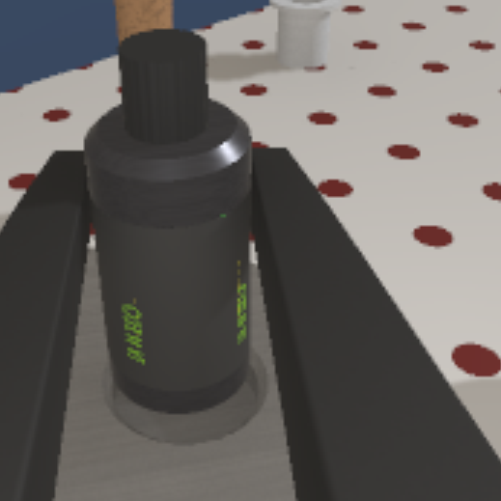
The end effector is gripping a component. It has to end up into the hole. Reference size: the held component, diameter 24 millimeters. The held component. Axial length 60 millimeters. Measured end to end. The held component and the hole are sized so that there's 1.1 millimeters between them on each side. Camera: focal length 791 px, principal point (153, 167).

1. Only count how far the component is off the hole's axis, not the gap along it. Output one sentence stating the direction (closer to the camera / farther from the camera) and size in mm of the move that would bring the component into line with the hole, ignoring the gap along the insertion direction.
Move it 1.6 mm farther from the camera.

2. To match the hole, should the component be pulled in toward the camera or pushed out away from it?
Pushed out
